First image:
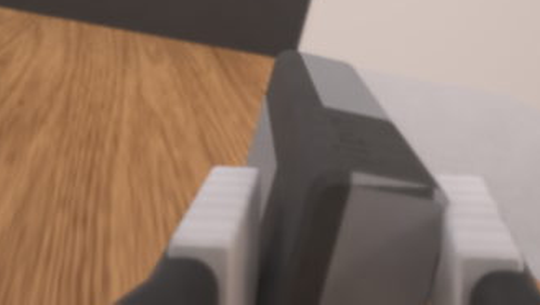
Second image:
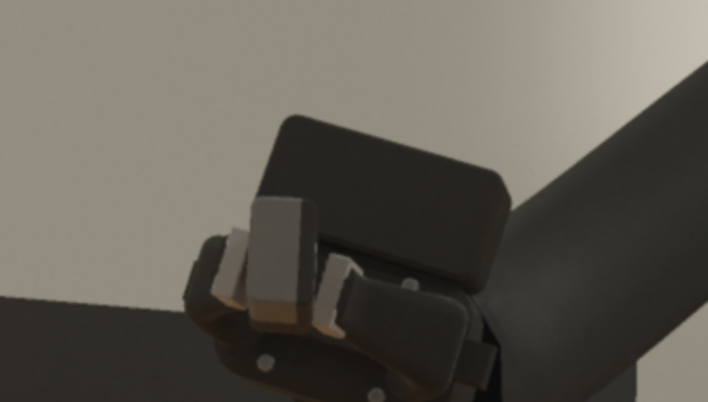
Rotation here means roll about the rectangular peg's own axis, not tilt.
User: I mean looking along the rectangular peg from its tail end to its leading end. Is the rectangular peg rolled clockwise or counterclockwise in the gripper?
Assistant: Clockwise
